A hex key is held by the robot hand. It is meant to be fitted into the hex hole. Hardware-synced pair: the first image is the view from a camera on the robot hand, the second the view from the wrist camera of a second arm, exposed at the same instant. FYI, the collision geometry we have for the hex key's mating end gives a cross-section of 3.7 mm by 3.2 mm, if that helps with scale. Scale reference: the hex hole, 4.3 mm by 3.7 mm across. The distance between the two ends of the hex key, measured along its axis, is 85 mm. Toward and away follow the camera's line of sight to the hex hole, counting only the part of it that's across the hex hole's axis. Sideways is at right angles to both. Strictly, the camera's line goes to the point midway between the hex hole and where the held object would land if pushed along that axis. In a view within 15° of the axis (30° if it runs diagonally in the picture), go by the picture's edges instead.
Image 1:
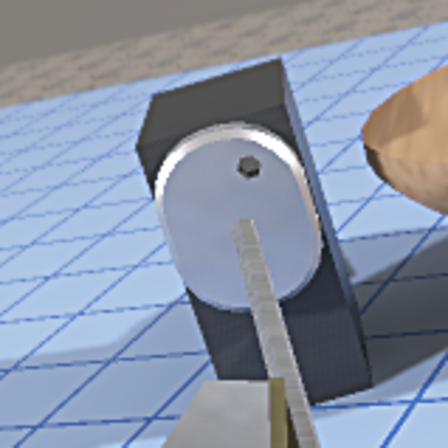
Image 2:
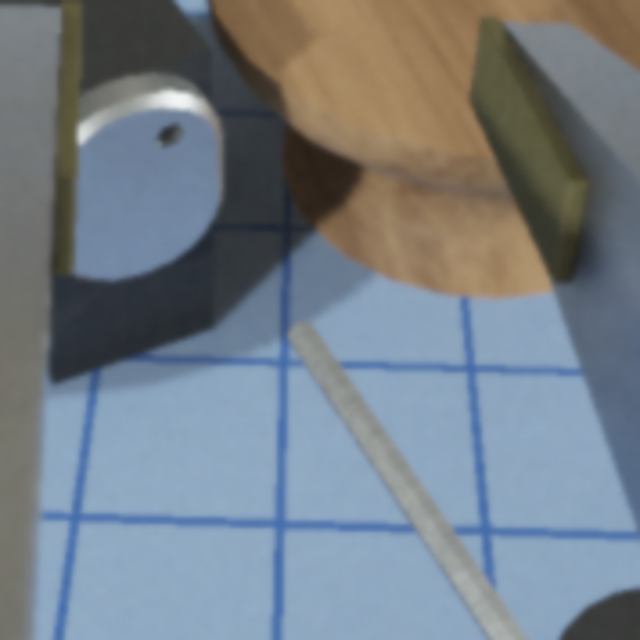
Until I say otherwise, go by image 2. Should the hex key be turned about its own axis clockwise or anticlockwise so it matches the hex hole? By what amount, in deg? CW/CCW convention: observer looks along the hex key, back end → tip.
Can't tell exactly from this view: probably between 3° clockwise and 29° anticlockwise. I'd look again from closer, or from another side.
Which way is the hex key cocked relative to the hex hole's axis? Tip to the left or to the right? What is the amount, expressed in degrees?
Left, 2°
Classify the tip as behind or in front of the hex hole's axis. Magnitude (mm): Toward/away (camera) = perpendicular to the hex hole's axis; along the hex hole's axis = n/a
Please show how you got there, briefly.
Image 2: tip at (298, 330), hex hole at (170, 135)
Image 1: tip at (243, 227), hex hole at (249, 167)
Let g be the gap along the axis, d the offset away from image 2's camera, and s the offset to the right in image 2
s ≈ 0.7 mm
In image 2 it looks 27.4 mm out along the axis: 0.72 g + 0.69 d = 27.4
In image 1 it looks -0.6 mm across the axis (right is positive): 0.67 d + 0.75 s = -0.6
Solving: g = 39.7 mm, d = -1.7 mm
Answer: In front, 1.7 mm
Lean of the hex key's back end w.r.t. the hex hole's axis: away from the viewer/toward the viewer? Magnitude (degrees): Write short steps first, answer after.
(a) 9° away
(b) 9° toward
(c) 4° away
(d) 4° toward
Tip at (298, 330)
30 mm back along its center line: (441, 541)
If it were straight, that would be at (424, 530)
The difference has a component of 21.6 px away from the viewer
At about 4.72 px/mm, that's 21.6 / 4.72 = 4.6 mm
Its back end leans asin(4.6 / 30) = 9° that way, so its tip points toward the viewer
Answer: a
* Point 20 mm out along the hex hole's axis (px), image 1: (248, 200)
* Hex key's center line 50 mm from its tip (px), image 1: (291, 400)
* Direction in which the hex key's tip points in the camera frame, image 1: [-0.20, -0.47, 0.86]
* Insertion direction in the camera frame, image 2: [-0.42, -0.54, 0.73]
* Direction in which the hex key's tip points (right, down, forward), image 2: [-0.49, -0.62, 0.62]
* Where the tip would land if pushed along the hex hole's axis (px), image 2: (169, 126)
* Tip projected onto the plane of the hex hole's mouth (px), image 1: (246, 157)
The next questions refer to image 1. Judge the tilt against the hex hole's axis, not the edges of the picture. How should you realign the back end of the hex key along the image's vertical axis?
Tilt it up
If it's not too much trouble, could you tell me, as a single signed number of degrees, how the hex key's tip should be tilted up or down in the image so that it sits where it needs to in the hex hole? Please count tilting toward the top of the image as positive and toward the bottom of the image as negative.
-6°
